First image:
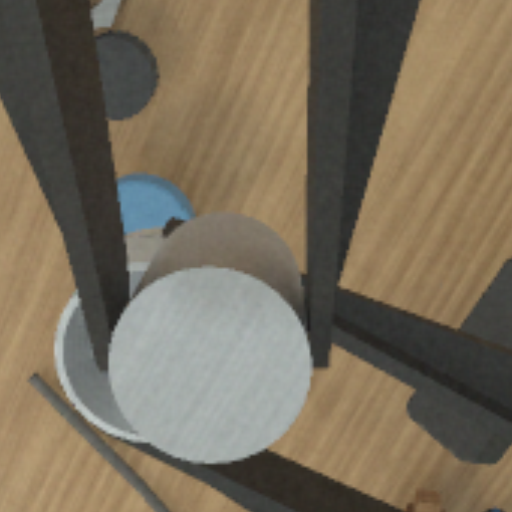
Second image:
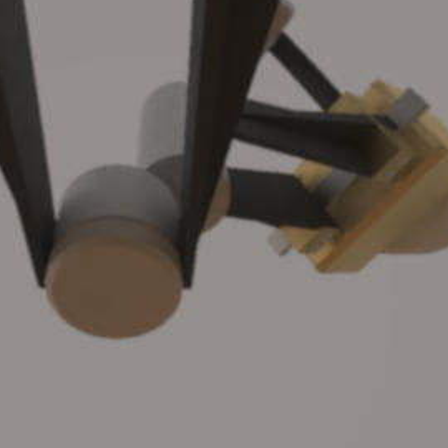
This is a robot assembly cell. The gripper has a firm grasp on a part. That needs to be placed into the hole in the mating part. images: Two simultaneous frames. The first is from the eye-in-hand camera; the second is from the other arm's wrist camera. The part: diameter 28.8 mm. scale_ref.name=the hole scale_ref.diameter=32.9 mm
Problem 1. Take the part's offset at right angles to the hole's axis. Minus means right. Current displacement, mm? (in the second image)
-19 mm
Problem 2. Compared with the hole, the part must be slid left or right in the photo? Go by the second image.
Left
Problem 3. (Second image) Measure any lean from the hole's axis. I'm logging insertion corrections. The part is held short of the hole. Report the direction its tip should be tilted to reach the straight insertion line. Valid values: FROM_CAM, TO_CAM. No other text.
FROM_CAM
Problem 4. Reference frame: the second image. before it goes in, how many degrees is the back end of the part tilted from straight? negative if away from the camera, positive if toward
-2°
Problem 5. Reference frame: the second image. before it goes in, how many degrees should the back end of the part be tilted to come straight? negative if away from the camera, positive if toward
+2°
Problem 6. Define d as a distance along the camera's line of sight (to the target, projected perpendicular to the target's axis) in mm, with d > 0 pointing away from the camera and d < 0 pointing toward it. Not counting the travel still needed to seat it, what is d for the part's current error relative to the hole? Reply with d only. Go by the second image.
-5
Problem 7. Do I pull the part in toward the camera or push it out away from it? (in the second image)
Push it out away from the camera, 5 mm.
